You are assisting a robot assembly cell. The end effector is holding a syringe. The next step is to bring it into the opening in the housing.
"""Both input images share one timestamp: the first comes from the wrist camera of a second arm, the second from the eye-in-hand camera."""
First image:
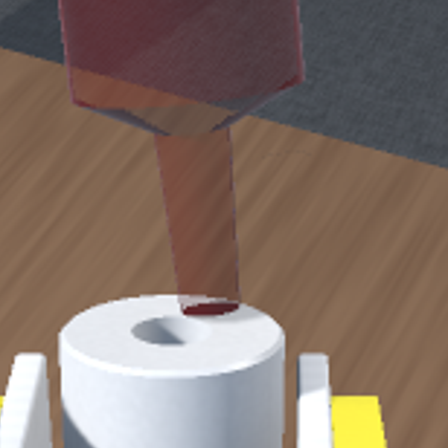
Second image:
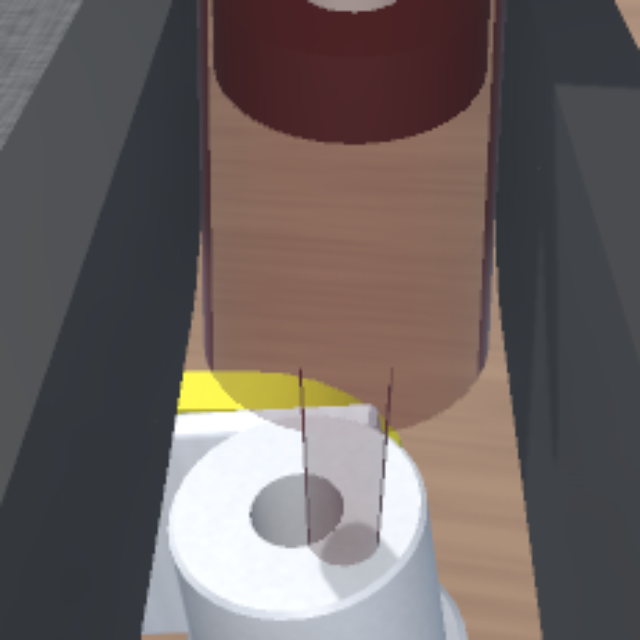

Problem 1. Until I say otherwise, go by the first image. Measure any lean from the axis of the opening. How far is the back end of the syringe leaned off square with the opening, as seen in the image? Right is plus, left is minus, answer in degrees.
-6°
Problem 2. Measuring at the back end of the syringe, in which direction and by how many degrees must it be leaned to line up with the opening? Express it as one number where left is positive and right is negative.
-6°
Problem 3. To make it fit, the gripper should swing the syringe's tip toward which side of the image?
Left
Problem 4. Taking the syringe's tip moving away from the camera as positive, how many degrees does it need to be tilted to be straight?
6°
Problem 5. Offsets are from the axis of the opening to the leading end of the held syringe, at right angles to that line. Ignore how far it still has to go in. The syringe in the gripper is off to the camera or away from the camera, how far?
Away from the camera, 3.5 mm.
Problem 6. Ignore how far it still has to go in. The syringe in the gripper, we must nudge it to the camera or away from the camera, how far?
To the camera, 3.5 mm.
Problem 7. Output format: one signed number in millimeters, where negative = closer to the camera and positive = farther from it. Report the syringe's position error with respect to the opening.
3.5
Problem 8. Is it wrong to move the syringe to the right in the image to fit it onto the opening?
Yes
